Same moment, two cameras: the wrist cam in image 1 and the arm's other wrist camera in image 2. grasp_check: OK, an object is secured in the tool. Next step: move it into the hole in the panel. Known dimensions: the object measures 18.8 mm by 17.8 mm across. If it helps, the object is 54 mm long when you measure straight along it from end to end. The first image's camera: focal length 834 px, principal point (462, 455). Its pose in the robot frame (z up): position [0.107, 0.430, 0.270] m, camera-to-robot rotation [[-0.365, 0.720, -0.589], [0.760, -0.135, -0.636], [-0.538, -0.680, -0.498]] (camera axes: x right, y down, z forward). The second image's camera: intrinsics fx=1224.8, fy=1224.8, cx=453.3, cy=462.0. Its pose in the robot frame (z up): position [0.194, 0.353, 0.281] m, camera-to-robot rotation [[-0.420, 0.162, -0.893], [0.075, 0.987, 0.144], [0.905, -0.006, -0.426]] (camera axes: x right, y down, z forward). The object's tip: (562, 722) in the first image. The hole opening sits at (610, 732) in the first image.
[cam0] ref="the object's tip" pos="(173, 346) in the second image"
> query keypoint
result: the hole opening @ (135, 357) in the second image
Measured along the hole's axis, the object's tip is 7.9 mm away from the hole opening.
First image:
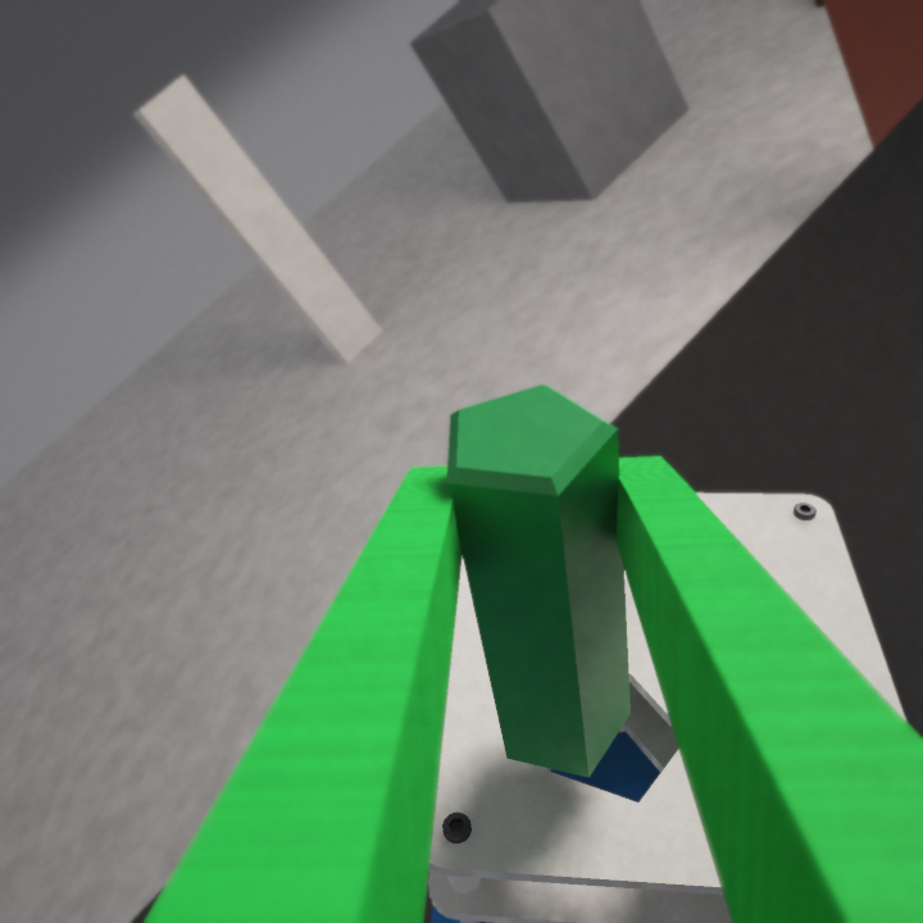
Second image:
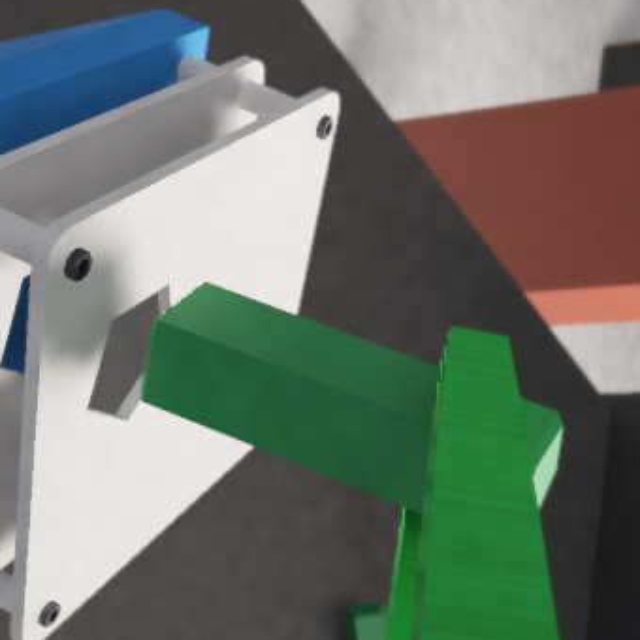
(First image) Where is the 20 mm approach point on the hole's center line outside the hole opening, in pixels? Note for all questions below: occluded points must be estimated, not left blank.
(615, 651)
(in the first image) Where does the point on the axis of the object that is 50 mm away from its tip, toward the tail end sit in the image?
(525, 458)
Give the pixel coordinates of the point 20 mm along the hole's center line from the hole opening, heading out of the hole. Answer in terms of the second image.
(256, 413)
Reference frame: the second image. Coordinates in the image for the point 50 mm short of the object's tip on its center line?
(511, 477)
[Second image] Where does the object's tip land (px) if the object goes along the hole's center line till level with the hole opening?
(124, 323)
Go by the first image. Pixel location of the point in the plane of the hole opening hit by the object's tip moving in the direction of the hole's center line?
(562, 752)
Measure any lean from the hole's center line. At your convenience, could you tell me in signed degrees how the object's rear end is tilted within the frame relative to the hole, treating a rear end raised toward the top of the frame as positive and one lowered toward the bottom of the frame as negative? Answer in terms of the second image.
+3°
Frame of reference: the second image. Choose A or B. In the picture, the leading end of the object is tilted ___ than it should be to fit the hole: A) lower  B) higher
A
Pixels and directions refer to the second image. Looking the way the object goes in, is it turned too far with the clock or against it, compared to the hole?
Against it
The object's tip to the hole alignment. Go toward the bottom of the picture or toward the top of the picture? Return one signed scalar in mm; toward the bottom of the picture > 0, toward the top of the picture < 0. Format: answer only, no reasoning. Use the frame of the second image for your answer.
3.6
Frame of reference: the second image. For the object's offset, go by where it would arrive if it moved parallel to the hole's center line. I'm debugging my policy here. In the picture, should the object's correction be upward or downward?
Downward
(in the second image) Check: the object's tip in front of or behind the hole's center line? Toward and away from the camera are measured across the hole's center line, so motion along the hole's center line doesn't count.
In front
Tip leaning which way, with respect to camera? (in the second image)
Away from the camera.
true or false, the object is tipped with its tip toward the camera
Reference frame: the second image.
false
